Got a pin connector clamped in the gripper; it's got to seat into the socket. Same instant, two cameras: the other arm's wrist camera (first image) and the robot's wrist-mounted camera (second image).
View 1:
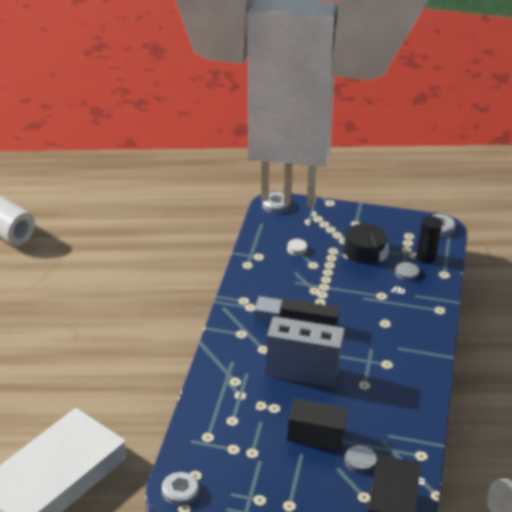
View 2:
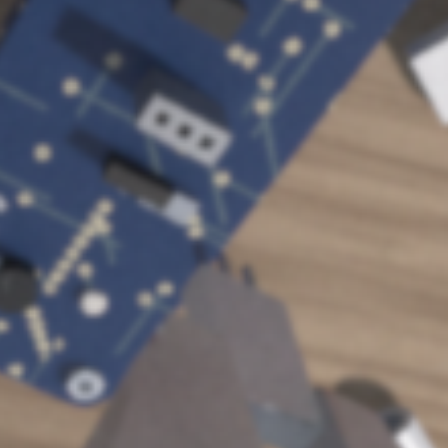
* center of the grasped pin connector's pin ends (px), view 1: (287, 202)
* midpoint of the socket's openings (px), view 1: (305, 331)
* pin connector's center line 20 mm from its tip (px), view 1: (291, 83)
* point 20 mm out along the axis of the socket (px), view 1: (316, 233)
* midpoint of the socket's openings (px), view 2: (184, 131)
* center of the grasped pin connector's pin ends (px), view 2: (222, 256)
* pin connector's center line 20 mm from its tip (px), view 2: (249, 358)
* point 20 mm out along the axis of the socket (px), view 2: (198, 207)
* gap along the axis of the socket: 23 mm
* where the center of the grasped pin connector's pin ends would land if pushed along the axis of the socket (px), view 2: (203, 166)
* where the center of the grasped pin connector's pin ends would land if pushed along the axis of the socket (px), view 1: (278, 315)
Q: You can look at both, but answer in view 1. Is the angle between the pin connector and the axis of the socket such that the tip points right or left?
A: right
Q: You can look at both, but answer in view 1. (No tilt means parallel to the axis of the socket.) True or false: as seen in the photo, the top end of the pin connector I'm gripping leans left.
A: True
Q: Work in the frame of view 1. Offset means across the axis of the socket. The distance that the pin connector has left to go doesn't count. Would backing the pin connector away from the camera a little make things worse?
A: Yes
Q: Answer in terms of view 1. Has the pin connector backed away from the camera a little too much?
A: Yes
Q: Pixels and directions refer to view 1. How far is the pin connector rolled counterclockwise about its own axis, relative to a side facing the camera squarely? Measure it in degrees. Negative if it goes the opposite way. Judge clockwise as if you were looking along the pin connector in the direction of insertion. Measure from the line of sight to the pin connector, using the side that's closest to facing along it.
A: -9
